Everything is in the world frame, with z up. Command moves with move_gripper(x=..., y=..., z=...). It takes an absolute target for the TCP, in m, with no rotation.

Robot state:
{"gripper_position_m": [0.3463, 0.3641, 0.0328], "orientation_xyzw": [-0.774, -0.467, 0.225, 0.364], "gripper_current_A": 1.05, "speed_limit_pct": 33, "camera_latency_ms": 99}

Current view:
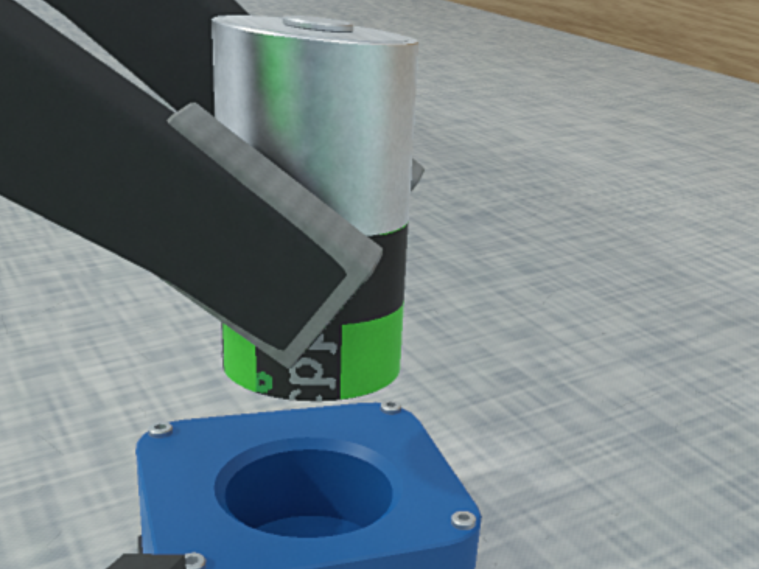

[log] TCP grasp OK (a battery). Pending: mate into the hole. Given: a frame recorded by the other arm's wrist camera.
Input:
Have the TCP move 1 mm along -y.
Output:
move_gripper(x=0.3463, y=0.3631, z=0.0328)
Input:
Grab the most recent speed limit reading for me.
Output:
33%
